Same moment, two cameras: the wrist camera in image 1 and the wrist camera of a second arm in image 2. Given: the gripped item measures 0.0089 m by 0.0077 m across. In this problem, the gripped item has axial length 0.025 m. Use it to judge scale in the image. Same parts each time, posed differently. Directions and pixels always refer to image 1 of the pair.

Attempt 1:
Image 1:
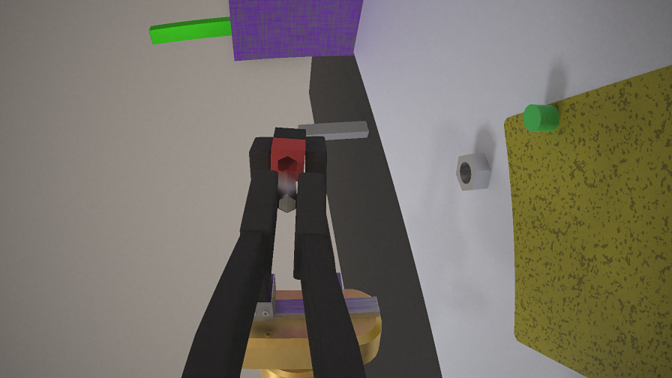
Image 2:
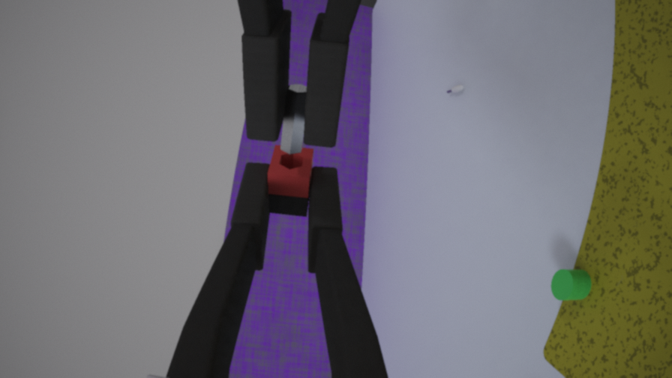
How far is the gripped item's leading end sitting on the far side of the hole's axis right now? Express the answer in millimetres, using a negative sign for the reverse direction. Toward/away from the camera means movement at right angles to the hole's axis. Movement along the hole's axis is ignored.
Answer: +2.0

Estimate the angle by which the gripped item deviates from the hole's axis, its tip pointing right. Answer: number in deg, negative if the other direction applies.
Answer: -3

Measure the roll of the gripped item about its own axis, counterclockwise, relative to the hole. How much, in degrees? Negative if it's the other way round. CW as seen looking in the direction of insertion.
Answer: 0

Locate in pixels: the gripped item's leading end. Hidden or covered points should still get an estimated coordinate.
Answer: (286, 177)

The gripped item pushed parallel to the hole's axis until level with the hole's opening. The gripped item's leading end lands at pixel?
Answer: (287, 169)

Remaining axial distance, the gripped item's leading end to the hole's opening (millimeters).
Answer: 7.5 mm

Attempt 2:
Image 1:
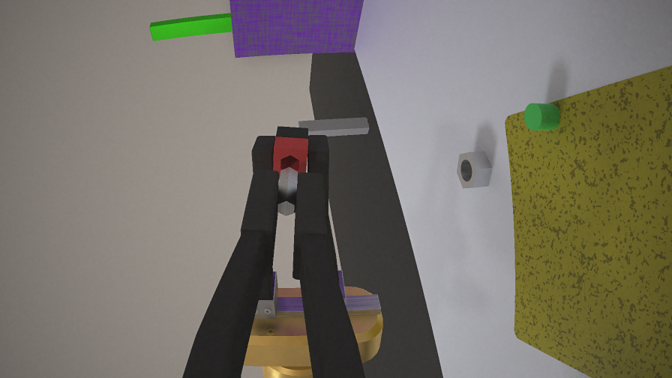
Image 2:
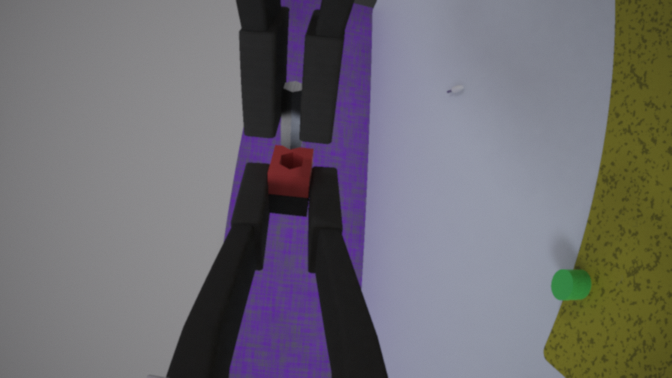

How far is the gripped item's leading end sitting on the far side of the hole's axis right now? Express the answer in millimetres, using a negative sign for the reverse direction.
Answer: 0.0

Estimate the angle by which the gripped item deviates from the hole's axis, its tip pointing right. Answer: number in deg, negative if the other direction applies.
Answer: 0

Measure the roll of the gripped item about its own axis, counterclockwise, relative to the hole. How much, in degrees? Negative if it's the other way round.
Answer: 0

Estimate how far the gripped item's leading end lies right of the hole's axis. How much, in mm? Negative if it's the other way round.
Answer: 0.0

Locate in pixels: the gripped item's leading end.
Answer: (289, 174)

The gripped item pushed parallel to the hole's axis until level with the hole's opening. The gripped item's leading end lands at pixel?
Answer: (289, 164)

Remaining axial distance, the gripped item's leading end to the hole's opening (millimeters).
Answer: 8.7 mm

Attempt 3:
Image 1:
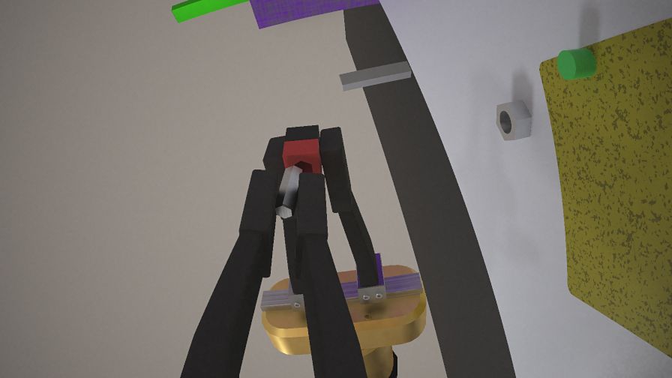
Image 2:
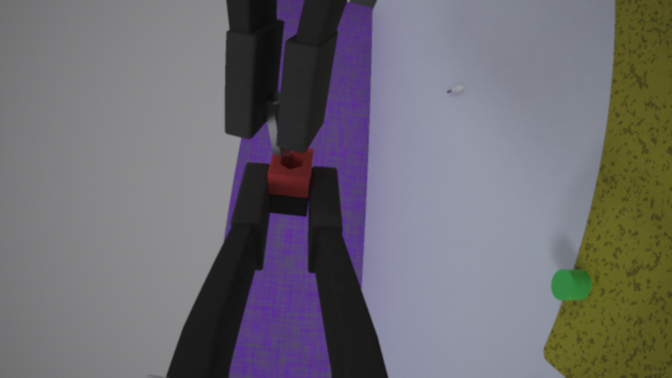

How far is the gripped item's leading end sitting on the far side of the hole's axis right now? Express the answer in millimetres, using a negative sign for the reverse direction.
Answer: -0.8

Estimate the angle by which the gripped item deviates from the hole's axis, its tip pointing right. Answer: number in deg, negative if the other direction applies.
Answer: +7

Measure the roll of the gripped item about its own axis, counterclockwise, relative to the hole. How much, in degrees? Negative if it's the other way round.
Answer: -4

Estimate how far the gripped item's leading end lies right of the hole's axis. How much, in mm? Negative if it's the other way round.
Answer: -3.5

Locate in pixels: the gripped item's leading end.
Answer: (294, 172)

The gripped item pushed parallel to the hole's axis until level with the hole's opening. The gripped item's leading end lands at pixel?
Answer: (295, 167)

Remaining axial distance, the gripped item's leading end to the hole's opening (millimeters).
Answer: 3.2 mm

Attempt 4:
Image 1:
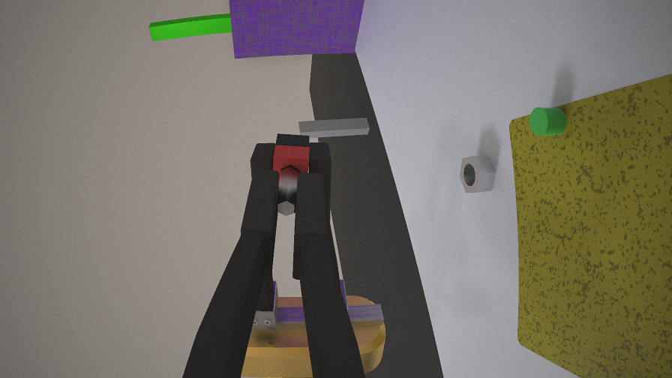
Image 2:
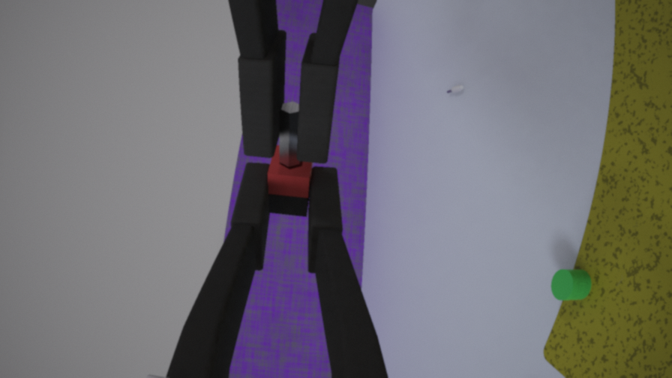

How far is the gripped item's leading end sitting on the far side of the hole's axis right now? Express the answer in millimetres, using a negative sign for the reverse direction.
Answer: +0.1

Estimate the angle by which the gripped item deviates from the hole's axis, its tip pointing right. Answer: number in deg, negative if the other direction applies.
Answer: 0

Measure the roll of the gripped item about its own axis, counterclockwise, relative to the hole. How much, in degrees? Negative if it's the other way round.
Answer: 0

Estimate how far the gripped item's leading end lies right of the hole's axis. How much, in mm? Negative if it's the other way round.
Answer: -0.5

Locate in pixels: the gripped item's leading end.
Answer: (289, 174)

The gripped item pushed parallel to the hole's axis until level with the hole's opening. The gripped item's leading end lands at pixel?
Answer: (289, 174)

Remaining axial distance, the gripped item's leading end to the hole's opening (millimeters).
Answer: 0.2 mm

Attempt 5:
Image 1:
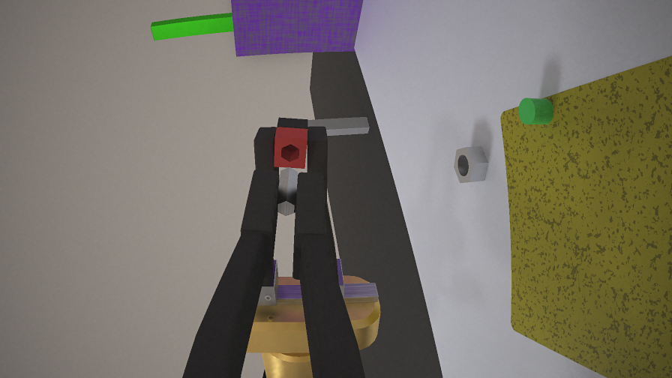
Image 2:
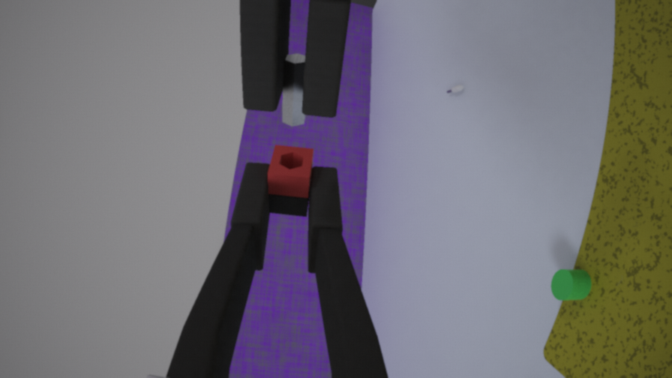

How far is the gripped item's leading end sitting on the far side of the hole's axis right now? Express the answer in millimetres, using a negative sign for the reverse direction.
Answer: +0.1

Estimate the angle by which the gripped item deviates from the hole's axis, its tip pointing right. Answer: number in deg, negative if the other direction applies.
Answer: 0

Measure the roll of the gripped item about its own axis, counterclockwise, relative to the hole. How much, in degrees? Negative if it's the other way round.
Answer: 0

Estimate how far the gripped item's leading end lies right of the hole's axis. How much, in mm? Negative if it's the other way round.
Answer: +0.4

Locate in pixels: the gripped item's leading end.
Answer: (289, 174)

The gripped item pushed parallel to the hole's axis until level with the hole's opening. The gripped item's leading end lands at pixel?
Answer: (291, 153)

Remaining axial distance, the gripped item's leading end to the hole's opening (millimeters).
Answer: 19.3 mm
